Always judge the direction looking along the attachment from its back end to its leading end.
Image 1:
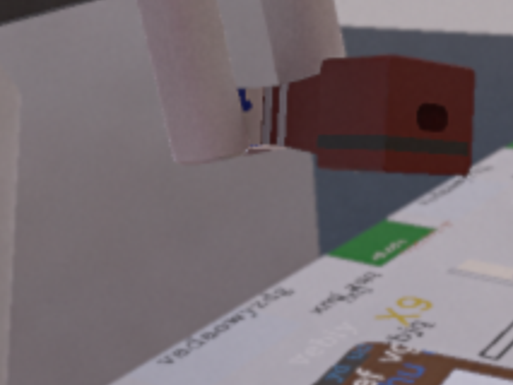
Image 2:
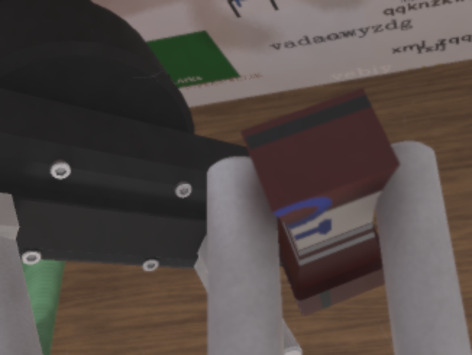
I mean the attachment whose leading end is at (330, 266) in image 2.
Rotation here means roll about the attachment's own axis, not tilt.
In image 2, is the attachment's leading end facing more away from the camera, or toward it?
Away
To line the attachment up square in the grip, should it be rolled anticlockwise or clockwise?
Clockwise
